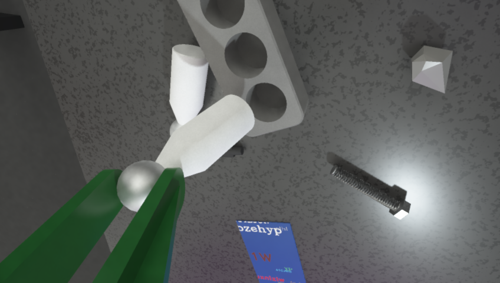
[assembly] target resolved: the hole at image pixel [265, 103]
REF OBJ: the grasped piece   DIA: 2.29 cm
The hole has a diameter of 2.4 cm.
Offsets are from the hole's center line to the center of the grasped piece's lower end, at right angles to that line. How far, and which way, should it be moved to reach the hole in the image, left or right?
12.4 mm right
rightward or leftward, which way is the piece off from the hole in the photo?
leftward
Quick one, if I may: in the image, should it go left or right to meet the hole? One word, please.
right
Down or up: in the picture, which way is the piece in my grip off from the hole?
down
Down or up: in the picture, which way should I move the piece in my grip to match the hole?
up
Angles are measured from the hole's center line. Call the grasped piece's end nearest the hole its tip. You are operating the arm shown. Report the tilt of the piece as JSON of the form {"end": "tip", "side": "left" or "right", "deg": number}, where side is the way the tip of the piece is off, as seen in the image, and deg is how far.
{"end": "tip", "side": "right", "deg": 18}
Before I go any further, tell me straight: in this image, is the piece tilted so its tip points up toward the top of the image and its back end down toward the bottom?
Yes
